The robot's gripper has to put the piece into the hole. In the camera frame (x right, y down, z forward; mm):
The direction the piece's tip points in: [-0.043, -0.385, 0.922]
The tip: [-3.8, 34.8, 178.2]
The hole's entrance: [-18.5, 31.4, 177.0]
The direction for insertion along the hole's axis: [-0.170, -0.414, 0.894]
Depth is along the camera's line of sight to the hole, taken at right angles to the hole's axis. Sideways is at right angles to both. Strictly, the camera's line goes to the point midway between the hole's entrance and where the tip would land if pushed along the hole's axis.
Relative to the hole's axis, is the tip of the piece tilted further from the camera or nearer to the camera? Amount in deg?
further, 3°

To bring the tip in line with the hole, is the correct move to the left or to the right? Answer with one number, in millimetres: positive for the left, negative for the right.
14

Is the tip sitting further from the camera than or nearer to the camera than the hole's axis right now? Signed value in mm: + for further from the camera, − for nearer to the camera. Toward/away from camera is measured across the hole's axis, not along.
5

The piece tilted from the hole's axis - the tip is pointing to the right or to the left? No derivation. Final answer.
right
